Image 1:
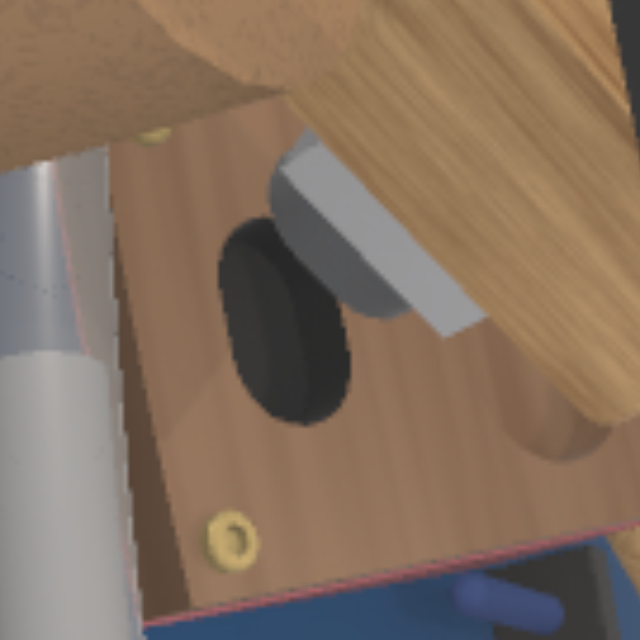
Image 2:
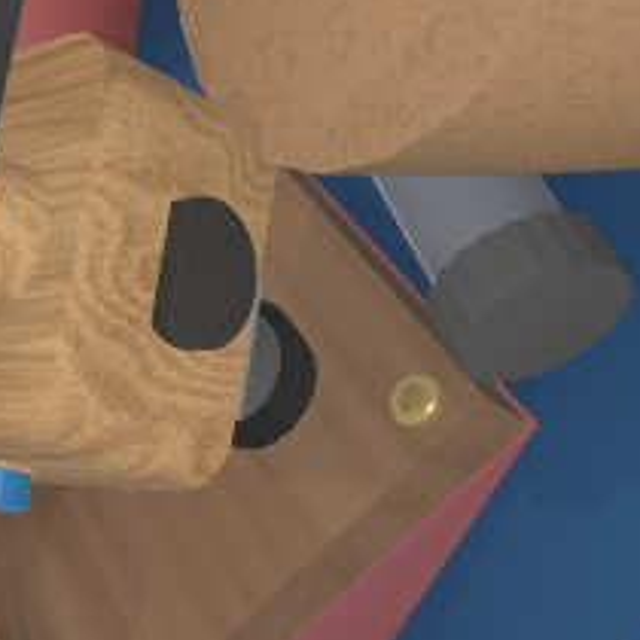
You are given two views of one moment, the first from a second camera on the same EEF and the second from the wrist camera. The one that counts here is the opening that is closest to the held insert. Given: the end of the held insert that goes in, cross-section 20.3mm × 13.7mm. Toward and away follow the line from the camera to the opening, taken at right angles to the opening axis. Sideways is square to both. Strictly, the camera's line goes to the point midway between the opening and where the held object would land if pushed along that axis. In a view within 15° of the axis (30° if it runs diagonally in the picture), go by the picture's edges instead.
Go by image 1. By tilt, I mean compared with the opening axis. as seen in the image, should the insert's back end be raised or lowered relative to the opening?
it should be lowered.
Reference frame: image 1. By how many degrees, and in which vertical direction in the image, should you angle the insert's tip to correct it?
4° up
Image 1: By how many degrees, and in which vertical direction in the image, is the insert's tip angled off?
4° down
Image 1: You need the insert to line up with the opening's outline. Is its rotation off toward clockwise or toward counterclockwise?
It's off toward counterclockwise.
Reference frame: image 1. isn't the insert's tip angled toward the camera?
yes
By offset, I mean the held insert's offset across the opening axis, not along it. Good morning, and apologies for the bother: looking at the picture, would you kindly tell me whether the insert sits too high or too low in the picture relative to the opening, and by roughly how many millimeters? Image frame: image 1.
Too high, by 5 mm
